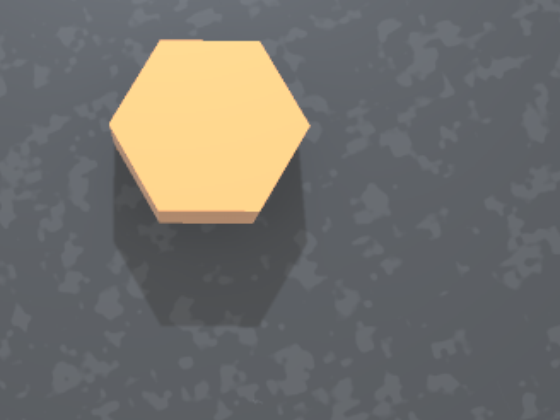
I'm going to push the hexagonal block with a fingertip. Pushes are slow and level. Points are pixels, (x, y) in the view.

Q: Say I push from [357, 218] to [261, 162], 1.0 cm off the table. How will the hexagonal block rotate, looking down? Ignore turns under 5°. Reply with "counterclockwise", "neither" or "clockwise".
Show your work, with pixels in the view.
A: In the view, it goes mostly left.
The center of mass is at [207, 135].
The push's line passes through the center of mass.
Pushing left, through the center of mass, slides it with almost no turn.
Answer: neither
